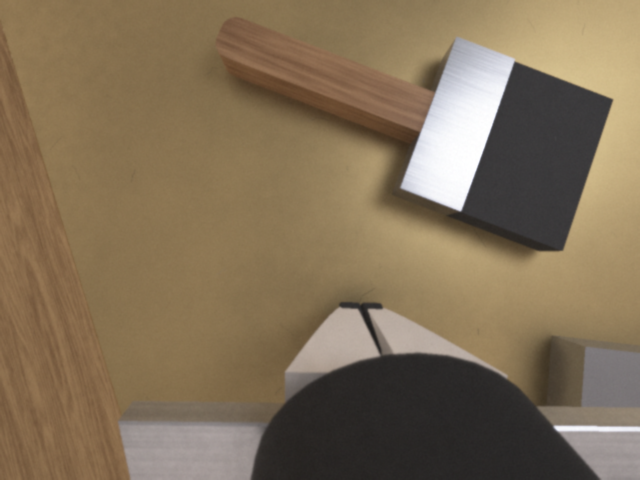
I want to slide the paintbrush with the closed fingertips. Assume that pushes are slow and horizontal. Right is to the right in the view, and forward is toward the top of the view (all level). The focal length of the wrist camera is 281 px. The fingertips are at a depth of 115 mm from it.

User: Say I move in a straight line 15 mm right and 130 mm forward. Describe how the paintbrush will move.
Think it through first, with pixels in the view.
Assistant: The push goes from (359, 320) to (391, 16).
In the view, it goes mostly up.
The center of mass is at (443, 127).
The push's line passes left of the center of mass.
Pushing up, left of the center of mass, turns it clockwise.
Answer: It slides, and turns clockwise by about 35° (seen from above).
